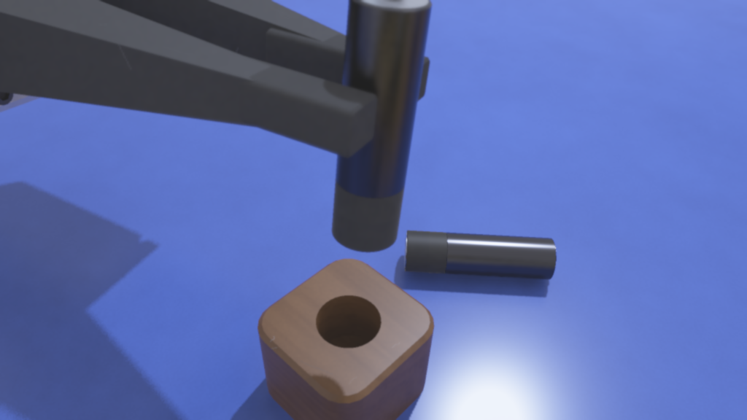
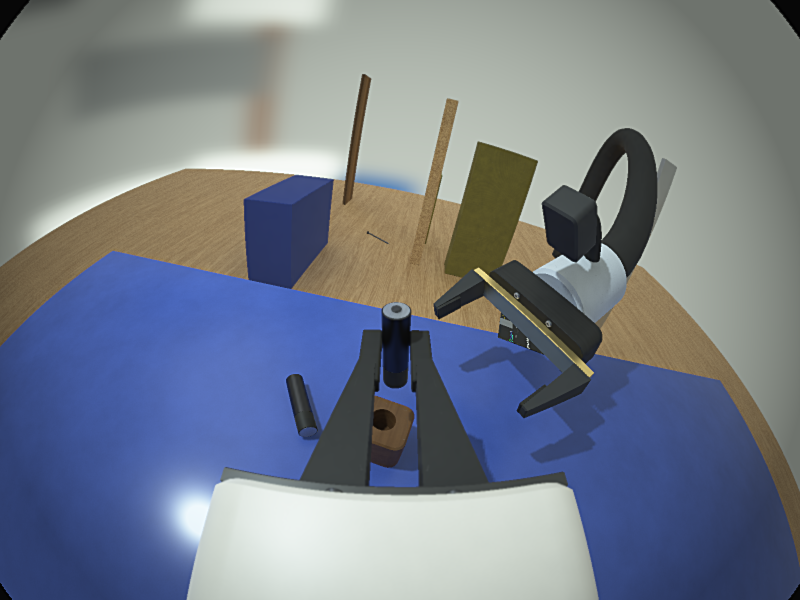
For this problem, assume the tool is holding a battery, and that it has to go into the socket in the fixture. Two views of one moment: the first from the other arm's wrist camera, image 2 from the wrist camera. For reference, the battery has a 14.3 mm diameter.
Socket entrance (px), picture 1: [348, 320]
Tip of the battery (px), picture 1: [364, 233]
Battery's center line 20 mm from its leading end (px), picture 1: [373, 152]
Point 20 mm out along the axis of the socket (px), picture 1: [348, 269]
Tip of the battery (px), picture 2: [395, 379]
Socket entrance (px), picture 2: [383, 419]
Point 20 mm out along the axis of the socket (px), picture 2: [387, 402]
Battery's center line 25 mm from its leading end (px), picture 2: [395, 348]
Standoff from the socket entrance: 36.0 mm
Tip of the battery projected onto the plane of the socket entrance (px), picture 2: [386, 413]
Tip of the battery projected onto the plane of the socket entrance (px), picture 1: [361, 333]
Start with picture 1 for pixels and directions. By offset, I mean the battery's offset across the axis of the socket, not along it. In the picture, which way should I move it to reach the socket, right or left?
left
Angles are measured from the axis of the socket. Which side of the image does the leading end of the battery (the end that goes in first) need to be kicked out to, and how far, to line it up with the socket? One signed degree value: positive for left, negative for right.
-4.1°
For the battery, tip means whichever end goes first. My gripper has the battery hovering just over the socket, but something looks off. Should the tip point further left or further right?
Further right.
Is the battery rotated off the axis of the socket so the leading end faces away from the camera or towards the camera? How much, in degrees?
8.4 degrees towards
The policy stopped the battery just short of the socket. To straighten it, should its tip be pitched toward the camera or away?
Its tip should be pitched away from the camera.
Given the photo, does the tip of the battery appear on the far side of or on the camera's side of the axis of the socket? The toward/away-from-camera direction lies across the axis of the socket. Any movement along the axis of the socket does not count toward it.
Camera's side
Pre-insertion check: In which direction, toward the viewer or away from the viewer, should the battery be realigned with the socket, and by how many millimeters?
Away from the viewer, 3.9 mm
